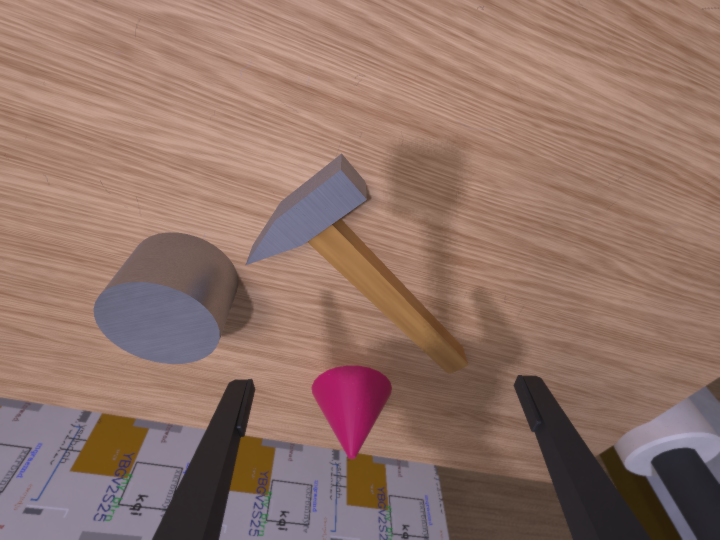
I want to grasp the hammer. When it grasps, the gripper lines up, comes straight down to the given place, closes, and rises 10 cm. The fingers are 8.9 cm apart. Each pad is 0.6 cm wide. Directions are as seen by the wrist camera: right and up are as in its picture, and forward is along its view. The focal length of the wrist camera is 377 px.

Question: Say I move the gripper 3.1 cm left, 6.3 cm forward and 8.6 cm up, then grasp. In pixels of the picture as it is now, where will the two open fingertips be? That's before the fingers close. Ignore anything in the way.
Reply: [227, 175] and [403, 174]

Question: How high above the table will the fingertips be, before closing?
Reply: 1.6 cm

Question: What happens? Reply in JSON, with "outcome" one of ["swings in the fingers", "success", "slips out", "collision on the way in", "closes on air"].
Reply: {"outcome": "slips out"}

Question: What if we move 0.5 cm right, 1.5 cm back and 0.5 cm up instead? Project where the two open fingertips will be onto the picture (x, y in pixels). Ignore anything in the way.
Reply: [258, 381] and [554, 376]
